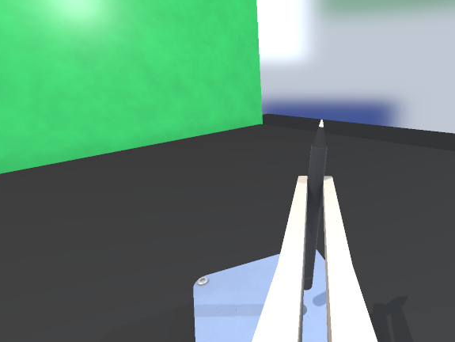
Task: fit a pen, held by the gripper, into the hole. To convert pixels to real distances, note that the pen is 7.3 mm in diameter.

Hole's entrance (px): (299, 309)
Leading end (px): (305, 286)
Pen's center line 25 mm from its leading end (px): (309, 245)
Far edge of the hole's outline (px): (299, 303)
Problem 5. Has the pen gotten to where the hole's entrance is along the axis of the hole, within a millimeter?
No
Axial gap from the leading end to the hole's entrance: 15.0 mm
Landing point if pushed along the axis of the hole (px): (305, 309)
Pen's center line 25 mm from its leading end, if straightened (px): (304, 245)
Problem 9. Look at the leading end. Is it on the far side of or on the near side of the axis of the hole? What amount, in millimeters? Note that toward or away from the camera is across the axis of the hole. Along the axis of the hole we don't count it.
0.2 mm to the far side
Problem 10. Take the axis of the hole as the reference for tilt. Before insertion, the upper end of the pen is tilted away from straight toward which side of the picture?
Right
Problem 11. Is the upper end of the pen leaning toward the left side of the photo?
No
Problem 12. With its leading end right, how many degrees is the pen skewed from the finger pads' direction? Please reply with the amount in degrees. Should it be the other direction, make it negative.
-5
